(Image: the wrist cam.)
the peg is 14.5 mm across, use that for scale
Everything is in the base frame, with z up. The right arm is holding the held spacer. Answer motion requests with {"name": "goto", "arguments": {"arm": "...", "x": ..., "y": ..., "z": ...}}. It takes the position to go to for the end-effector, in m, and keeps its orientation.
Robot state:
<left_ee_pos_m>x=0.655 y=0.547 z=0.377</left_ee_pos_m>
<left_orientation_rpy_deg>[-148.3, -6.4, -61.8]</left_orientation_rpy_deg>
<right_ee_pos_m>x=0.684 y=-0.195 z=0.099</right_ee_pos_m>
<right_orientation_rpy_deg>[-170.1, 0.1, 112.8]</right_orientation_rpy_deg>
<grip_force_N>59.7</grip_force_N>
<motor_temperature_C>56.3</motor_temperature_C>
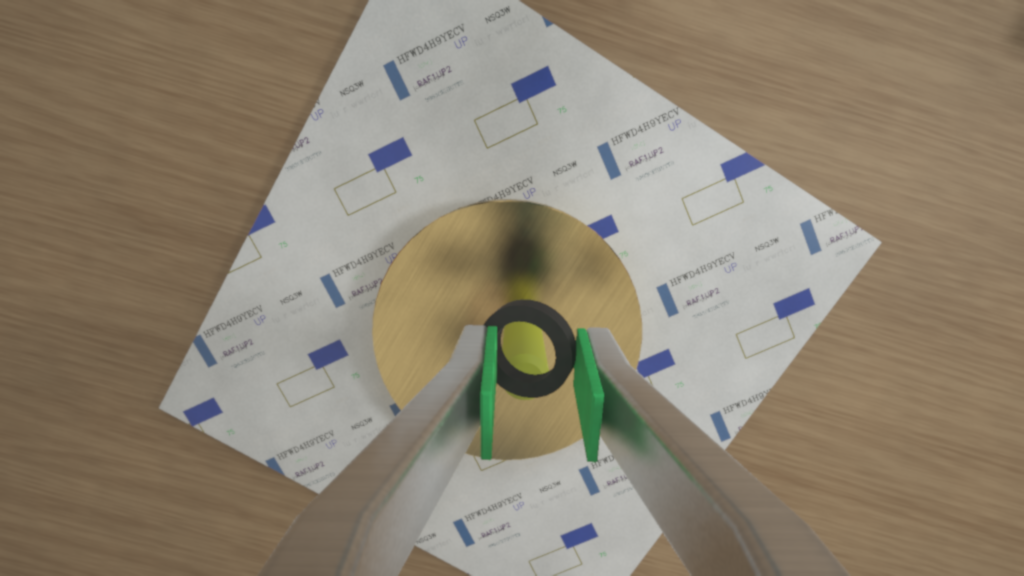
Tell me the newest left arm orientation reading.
[-148.3, -6.4, -61.8]
